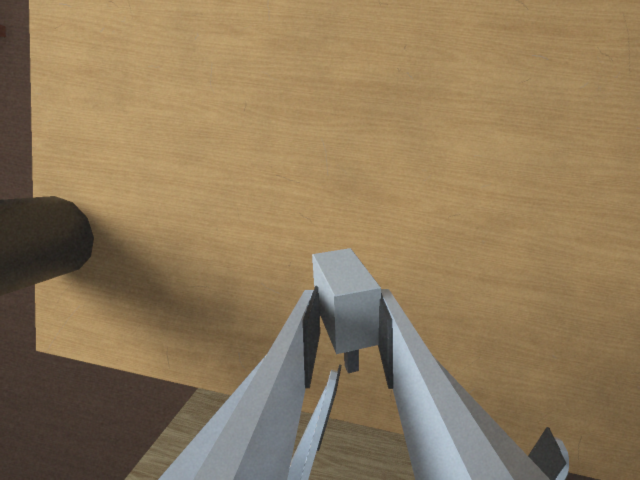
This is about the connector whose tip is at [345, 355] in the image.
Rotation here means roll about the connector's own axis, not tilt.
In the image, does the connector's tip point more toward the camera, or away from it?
away

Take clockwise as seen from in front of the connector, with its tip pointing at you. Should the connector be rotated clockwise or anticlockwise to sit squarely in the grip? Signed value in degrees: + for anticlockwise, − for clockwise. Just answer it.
17
